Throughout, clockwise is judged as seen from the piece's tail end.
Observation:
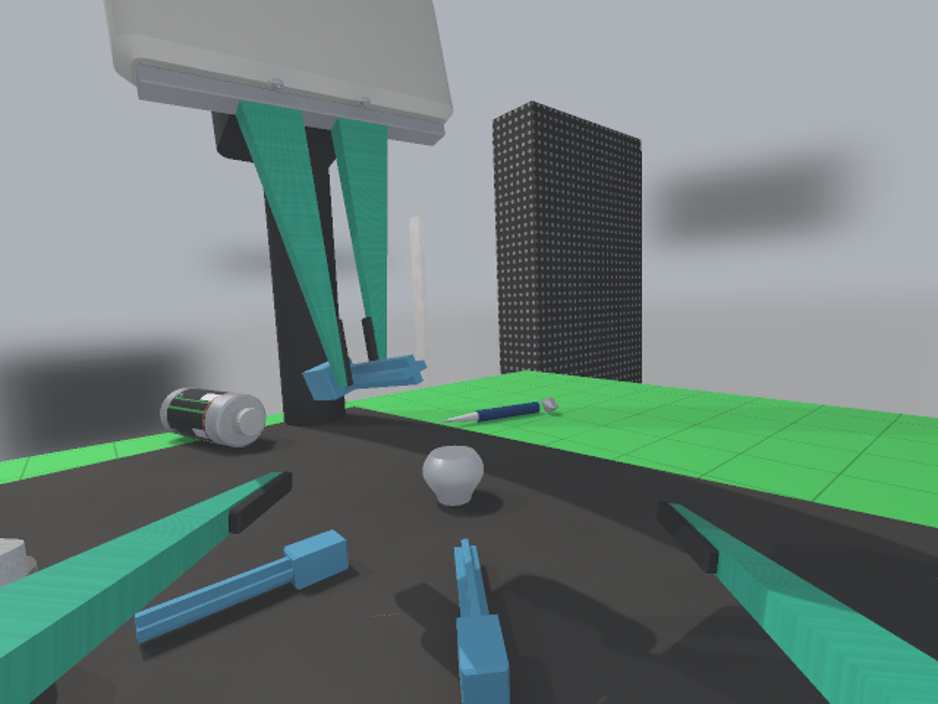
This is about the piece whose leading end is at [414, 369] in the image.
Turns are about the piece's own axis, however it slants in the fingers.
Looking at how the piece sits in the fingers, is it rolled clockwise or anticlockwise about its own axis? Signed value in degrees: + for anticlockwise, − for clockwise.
-16
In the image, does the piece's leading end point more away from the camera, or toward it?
Toward
